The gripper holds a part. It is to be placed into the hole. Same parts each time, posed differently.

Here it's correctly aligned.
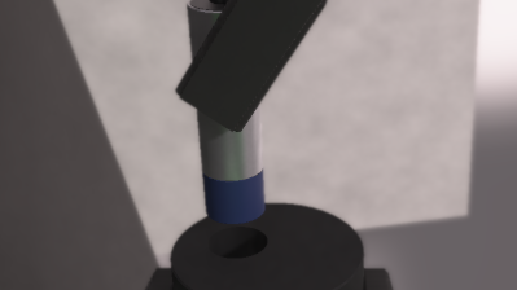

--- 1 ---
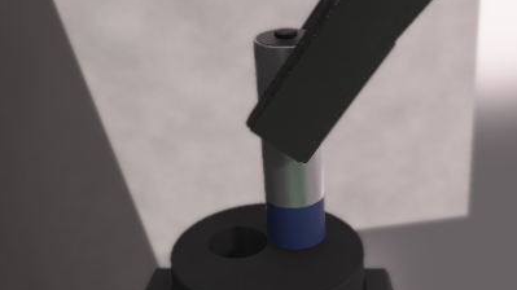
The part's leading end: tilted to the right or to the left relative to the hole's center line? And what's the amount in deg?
right, 2 deg
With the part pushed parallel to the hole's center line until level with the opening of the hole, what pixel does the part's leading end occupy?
[297, 239]

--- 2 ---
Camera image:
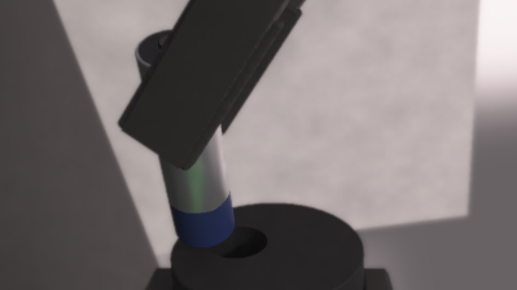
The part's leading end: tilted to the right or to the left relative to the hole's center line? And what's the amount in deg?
right, 3 deg
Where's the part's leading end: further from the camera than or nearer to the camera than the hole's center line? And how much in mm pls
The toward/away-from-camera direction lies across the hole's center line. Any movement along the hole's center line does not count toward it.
nearer, 2 mm
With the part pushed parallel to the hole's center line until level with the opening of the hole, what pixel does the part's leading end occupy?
[207, 247]

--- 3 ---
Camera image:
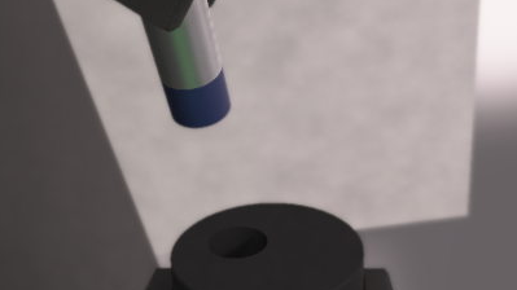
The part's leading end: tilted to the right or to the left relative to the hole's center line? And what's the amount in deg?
right, 8 deg
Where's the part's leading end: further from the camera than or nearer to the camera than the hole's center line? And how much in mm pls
further, 11 mm
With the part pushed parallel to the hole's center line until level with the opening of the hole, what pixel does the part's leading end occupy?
[211, 222]

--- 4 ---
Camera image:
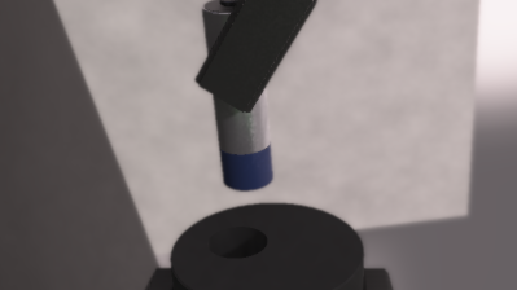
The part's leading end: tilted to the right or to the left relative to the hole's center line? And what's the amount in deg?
right, 2 deg
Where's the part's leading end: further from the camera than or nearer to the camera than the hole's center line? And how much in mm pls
further, 32 mm
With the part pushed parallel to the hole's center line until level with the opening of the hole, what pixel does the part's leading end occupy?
[248, 181]

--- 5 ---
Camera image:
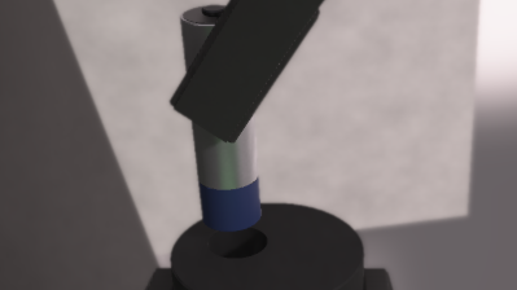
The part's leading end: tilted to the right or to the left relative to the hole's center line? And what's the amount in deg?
right, 1 deg
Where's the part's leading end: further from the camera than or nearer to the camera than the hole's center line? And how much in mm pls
further, 1 mm
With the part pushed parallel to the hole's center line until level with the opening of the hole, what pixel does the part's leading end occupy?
[233, 239]

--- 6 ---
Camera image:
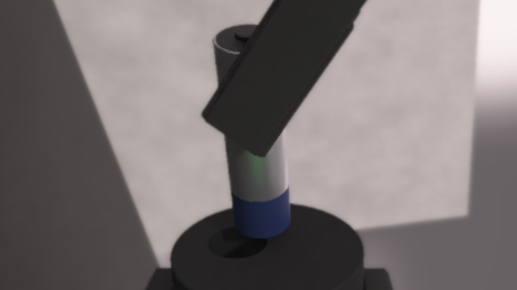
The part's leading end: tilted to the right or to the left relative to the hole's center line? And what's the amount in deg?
right, 2 deg
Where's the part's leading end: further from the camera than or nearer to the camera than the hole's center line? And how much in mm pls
further, 5 mm
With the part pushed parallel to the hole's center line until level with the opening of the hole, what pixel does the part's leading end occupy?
[263, 229]

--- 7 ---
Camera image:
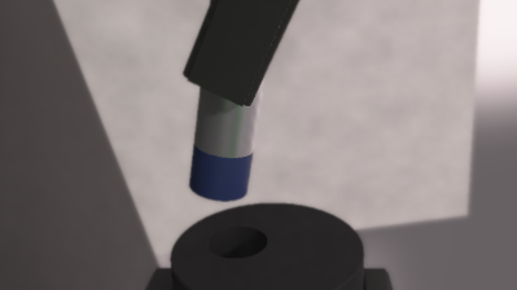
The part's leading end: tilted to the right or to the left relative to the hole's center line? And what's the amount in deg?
left, 11 deg
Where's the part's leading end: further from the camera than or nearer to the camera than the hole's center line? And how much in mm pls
further, 6 mm
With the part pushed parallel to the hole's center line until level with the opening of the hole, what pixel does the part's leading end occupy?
[221, 231]
